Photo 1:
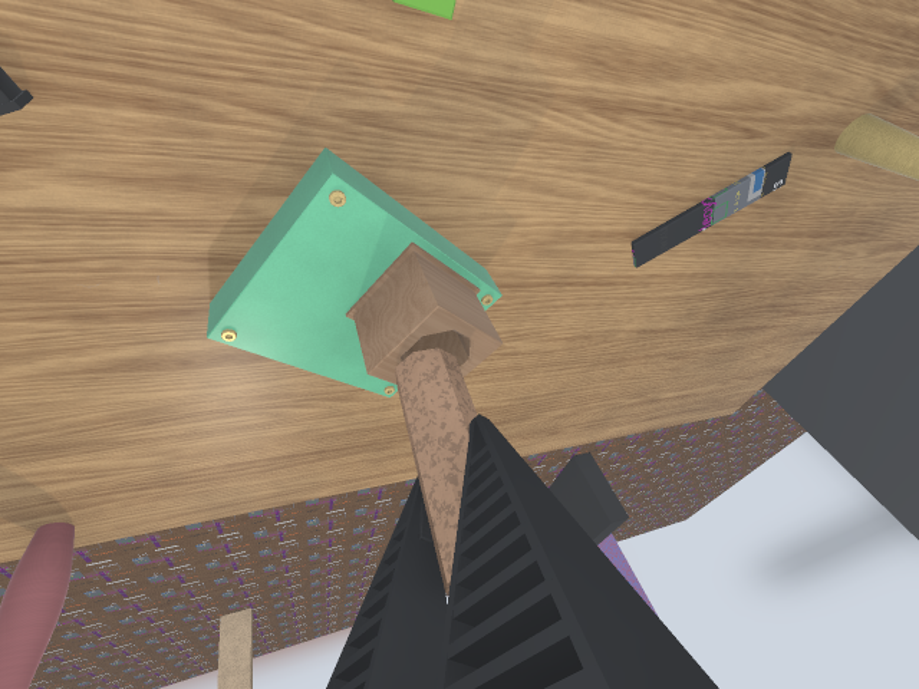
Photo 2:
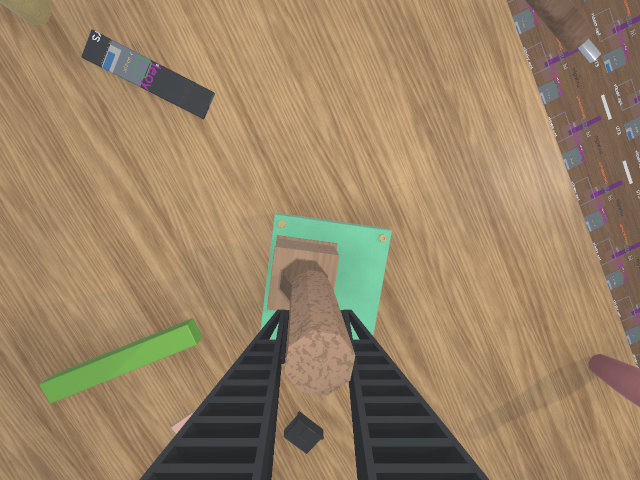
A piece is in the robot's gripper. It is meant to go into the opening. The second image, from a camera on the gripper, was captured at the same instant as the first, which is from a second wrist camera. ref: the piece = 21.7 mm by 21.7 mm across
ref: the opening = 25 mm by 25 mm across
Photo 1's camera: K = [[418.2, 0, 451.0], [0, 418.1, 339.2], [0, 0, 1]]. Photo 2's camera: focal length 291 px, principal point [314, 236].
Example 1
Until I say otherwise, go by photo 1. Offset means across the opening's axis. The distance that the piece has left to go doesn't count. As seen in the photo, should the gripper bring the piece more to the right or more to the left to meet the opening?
It should bring it more to the right.
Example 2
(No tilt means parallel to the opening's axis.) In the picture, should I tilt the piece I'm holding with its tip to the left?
Yes
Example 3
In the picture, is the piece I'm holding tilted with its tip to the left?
No
